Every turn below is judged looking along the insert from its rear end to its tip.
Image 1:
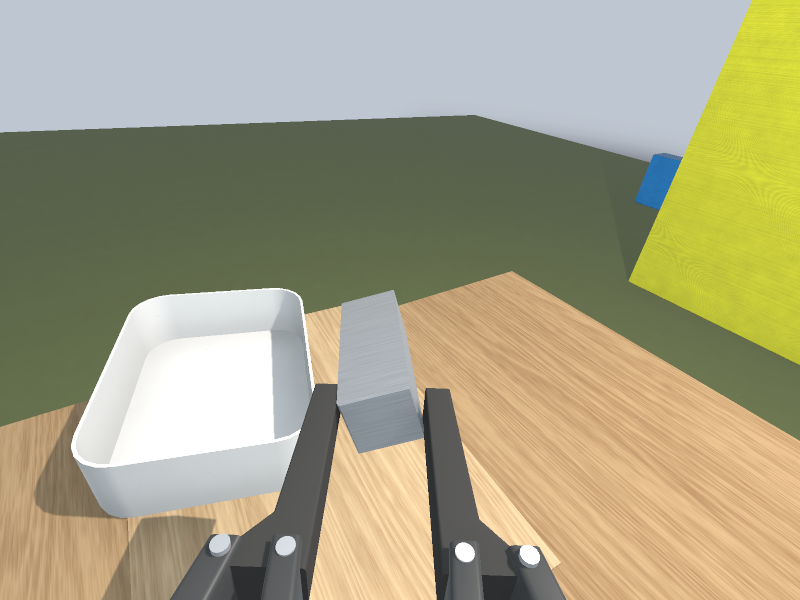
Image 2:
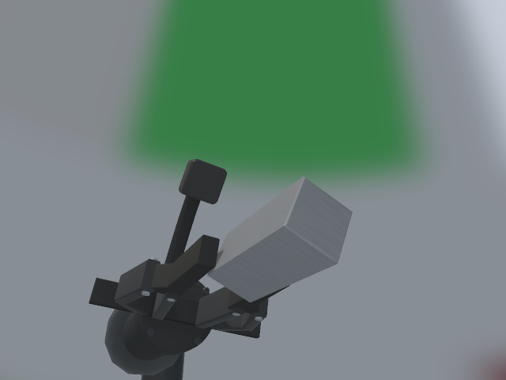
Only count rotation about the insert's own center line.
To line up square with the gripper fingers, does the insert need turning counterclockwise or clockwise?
clockwise
